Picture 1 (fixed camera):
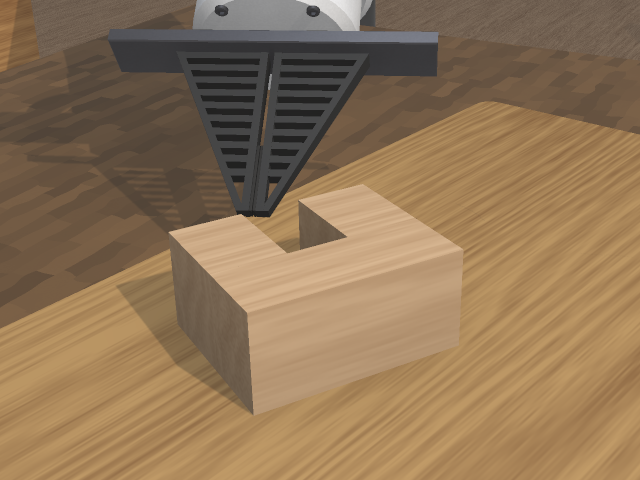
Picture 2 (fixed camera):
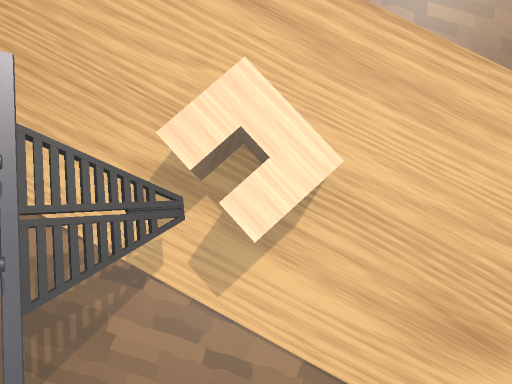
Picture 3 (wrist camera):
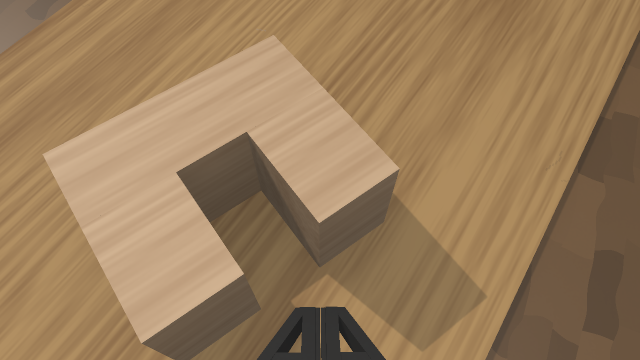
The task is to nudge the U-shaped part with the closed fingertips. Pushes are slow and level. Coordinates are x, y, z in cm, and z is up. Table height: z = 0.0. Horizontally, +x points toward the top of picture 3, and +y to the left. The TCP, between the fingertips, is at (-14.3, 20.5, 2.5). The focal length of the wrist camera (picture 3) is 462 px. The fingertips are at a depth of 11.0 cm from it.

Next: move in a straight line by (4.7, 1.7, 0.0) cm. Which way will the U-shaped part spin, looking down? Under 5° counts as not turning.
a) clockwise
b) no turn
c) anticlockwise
c
